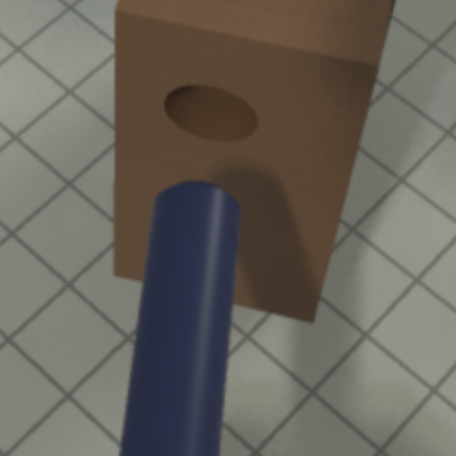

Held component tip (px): (198, 196)
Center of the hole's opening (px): (210, 114)
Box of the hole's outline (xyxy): [164, 84, 258, 141]
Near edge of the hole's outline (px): (217, 87)
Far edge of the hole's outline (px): (204, 138)
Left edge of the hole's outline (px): (164, 101)
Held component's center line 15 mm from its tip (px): (181, 345)
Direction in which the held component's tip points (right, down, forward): [0.13, -0.76, 0.64]
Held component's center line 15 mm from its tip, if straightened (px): (159, 345)
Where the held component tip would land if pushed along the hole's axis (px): (226, 90)

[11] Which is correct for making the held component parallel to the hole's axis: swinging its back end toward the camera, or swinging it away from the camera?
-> Away

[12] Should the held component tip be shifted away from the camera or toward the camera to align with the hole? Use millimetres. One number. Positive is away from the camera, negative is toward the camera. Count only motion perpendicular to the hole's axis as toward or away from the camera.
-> 4.7

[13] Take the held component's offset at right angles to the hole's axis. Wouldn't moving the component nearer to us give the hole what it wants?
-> No

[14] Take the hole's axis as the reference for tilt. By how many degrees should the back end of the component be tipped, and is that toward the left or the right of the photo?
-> 7°, toward the left.
